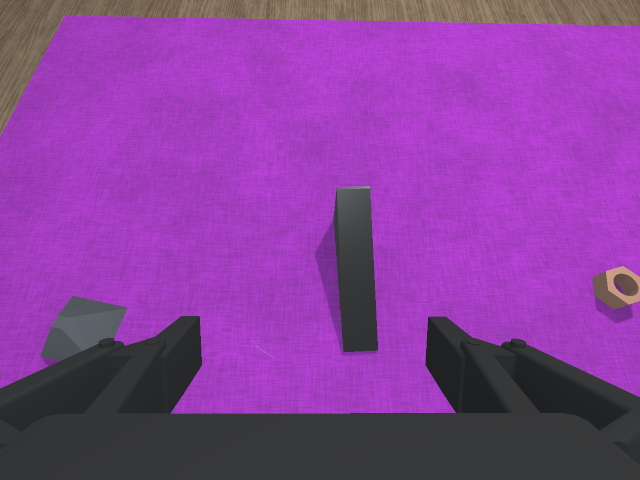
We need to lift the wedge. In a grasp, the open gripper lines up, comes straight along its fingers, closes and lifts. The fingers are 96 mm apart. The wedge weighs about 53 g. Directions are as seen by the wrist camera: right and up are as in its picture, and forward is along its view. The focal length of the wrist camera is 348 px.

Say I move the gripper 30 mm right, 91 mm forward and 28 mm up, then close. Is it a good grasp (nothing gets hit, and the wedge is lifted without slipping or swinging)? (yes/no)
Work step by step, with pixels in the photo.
Open fingertips: (290, 261) and (429, 261)
Their height above the table: 25 mm
Way in: clear.
The fingers overlap it by 3 mm from their tips.
Width at the pads: 23 mm
Once gripped, the pads press on it about 10° from head-on.
Weight: about 53 g
Center of mass: (353, 252)
The pads can hold that.
Answer: yes
